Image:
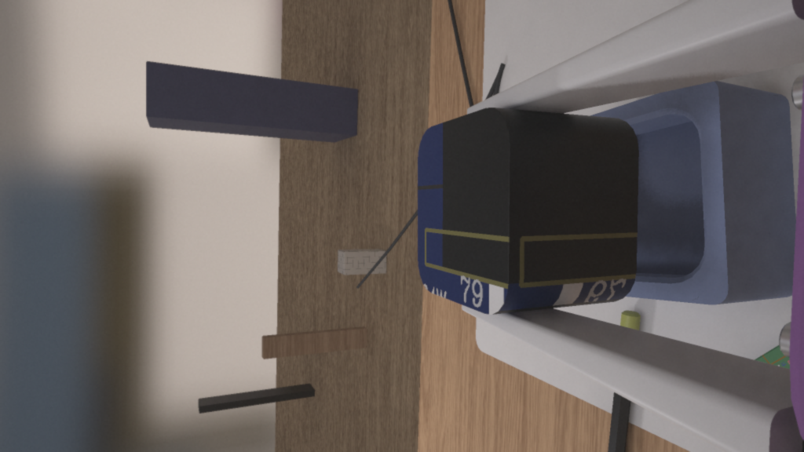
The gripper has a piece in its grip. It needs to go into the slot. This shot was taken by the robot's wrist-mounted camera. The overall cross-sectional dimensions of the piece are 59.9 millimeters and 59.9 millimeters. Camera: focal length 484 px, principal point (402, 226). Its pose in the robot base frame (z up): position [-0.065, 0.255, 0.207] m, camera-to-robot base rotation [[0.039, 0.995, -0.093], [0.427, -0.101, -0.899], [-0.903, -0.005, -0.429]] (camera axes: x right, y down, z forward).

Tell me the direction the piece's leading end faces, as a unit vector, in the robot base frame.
[-0.02, 0.06, -1.00]

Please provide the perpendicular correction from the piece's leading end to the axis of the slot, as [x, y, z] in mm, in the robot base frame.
[-5.2, -5.0, 0.0]

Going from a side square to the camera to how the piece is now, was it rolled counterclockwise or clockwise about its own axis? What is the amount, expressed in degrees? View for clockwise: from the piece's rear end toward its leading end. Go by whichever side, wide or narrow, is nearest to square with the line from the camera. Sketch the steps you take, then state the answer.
Across its leading end, its midline runs from (568, 292) to (570, 126)
Square to the camera, that would run from (569, 292) to (569, 126)
So it's rolled about 1° clockwise
Final answer: 1° clockwise

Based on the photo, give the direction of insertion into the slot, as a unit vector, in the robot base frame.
[0.00, 0.00, -1.00]

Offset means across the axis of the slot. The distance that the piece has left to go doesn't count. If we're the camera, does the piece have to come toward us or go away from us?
away from us

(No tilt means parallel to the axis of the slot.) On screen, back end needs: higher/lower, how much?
Higher, 2°

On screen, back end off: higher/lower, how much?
Lower, 2°

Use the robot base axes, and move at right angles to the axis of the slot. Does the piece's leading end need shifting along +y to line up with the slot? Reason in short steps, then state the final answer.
Move down in the image ≈ -4.3 mm, along [0.99, -0.16, 0.00]
Move farther from the camera ≈ 5.8 mm, along [-0.16, -0.99, 0.00]
y: -4.3 × -0.16 + 5.8 × -0.99 = -5.1 mm
Final answer: no

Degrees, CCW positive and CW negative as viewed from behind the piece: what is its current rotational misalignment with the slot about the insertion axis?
-5°

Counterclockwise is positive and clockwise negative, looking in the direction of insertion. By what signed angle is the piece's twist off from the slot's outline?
-5°
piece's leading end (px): (569, 210)
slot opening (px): (624, 200)
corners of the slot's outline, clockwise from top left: (566, 141), (694, 105), (702, 279), (571, 273)
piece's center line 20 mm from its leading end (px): (523, 210)
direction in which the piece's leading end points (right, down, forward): [0.93, -0.02, 0.38]

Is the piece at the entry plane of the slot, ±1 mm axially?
no
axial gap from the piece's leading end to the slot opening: 34.9 mm
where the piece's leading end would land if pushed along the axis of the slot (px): (636, 211)
